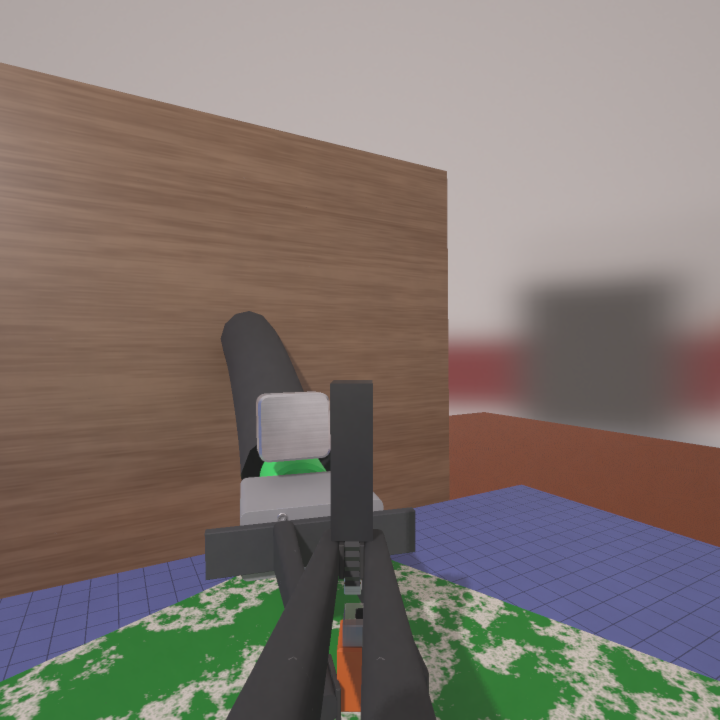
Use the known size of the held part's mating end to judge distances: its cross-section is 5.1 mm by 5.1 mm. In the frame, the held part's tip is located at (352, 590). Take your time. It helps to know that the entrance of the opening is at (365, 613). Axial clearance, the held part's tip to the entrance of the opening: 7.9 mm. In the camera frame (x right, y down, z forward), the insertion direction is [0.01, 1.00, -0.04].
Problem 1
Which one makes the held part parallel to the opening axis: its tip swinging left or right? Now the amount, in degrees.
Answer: 0 degrees

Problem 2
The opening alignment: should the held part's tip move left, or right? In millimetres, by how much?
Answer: 3.8 mm right

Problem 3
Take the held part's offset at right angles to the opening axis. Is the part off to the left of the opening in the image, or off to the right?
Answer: It's off to the left.

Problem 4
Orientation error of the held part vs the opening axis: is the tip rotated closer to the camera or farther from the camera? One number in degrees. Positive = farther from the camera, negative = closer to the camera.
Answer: 4

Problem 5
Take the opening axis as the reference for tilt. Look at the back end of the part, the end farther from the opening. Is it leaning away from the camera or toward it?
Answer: Toward it

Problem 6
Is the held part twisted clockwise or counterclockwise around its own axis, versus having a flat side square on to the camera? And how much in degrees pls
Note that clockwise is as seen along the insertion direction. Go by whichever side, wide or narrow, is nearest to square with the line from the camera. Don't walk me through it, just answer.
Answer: 2 degrees clockwise

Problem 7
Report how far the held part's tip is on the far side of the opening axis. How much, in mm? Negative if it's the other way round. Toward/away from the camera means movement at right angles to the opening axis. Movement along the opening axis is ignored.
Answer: -1.6

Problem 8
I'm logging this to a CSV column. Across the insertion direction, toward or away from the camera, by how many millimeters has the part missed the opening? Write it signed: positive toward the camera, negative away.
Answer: 1.6

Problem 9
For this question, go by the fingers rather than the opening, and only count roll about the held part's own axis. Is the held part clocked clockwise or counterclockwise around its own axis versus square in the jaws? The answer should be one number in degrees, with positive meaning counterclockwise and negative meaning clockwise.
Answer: 0
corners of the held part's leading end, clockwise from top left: (345, 585), (361, 585), (361, 594), (344, 594)
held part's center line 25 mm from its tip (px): (352, 509)
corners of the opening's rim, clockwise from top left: (356, 608), (374, 608), (375, 618), (355, 618)
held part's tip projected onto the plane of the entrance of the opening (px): (353, 616)
